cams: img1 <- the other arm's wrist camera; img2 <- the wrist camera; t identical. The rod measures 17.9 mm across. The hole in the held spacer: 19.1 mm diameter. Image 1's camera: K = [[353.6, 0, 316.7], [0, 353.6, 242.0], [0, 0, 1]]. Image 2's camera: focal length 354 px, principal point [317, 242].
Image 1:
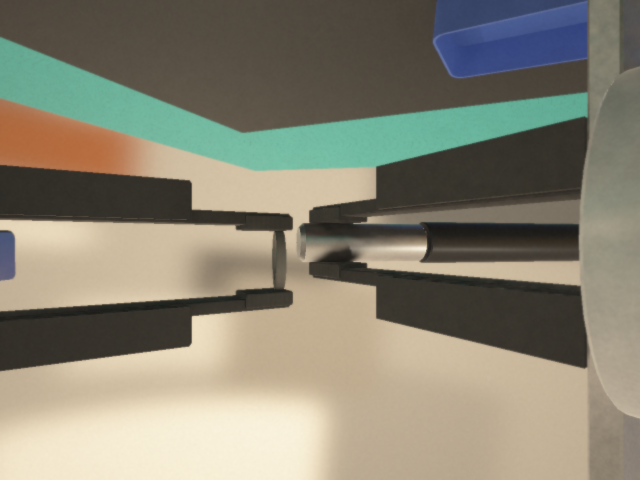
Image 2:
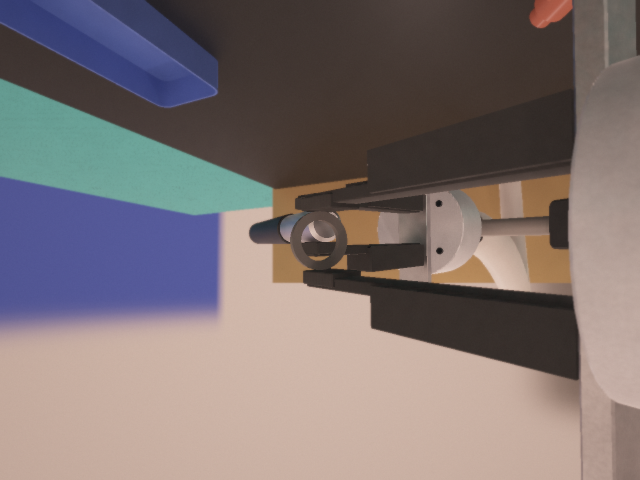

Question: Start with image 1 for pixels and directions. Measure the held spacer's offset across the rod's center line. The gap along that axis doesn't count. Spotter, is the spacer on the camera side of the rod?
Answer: No

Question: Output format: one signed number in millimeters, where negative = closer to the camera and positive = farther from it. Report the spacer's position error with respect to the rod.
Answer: 7.5

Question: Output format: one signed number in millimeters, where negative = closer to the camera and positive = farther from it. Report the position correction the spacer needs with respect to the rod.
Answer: -7.5

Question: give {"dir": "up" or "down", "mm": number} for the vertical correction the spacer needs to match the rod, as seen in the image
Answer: {"dir": "up", "mm": 8.0}
